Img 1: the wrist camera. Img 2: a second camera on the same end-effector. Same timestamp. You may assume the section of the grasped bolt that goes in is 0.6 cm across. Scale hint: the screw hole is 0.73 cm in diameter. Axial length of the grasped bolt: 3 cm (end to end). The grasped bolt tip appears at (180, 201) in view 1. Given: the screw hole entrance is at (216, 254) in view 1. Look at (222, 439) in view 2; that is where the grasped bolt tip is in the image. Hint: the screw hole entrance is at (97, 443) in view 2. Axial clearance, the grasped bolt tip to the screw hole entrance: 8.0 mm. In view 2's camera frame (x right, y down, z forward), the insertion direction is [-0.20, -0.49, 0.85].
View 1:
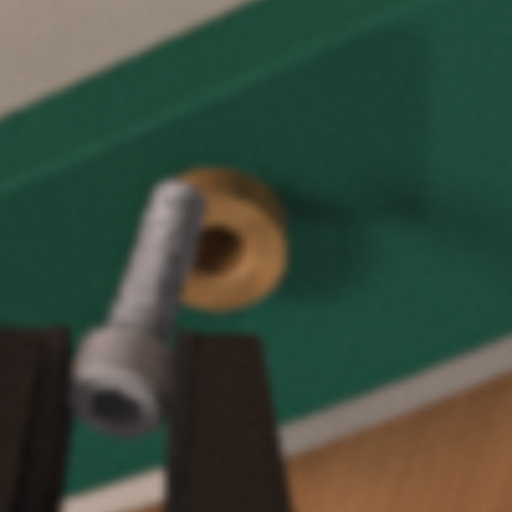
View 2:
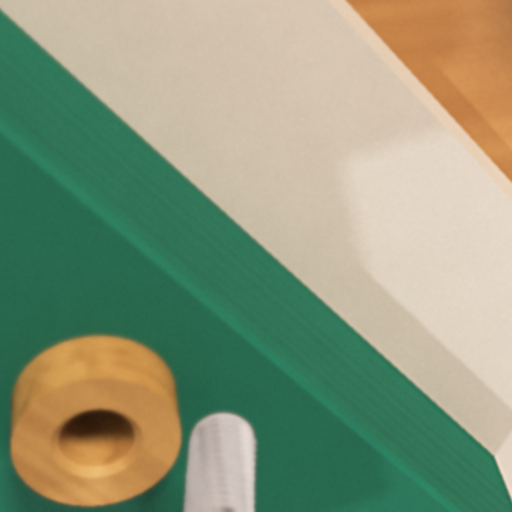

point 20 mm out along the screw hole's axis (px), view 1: (210, 363)
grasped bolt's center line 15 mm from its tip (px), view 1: (150, 296)
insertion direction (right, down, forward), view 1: [0.00, -0.35, 0.94]
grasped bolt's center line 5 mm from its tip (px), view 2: (221, 473)
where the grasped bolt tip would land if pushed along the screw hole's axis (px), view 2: (213, 382)
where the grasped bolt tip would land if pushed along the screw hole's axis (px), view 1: (184, 163)

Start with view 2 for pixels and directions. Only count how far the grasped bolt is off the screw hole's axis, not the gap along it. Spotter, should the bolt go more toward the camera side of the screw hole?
No

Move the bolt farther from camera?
Yes

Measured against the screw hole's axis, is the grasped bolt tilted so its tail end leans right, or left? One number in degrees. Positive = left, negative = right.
8

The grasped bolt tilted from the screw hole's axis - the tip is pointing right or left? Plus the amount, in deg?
right, 8°

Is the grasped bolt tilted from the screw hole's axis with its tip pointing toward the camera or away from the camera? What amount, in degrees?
away, 7°
